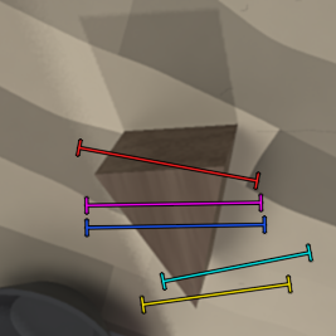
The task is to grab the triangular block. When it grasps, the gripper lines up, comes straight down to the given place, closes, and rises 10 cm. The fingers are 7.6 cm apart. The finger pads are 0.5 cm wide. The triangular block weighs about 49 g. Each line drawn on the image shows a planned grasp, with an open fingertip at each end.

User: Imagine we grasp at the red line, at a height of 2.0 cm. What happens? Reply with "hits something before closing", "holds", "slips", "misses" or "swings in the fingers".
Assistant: holds
